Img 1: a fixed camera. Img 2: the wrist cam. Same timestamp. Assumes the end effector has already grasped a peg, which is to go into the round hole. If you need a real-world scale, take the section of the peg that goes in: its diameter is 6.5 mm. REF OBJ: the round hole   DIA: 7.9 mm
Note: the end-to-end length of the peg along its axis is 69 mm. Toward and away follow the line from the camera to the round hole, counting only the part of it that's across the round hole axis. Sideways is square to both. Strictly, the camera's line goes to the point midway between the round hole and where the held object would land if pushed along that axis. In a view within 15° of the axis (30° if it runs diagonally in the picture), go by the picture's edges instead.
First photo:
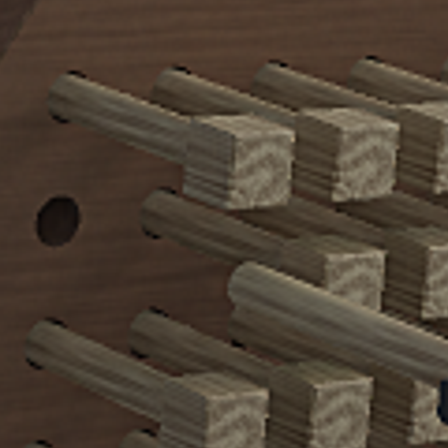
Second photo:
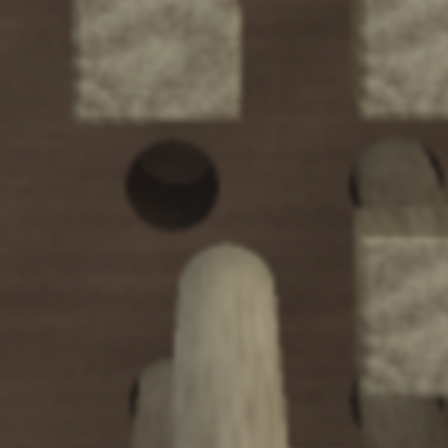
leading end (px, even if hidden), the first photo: [243, 283]
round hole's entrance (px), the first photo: [57, 221]
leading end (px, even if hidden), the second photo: [226, 289]
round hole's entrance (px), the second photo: [172, 186]
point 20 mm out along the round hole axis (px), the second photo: [167, 235]
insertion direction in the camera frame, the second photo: [0.01, -0.15, 0.99]
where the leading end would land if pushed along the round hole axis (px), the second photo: [224, 180]
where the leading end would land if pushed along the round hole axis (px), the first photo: [82, 216]
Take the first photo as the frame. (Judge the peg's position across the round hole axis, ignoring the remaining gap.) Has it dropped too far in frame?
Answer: No
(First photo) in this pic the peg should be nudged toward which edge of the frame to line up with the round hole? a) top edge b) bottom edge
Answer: b
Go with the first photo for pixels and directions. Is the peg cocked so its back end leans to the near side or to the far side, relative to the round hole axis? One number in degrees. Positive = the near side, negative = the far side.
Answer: 0
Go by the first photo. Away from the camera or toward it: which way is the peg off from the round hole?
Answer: away
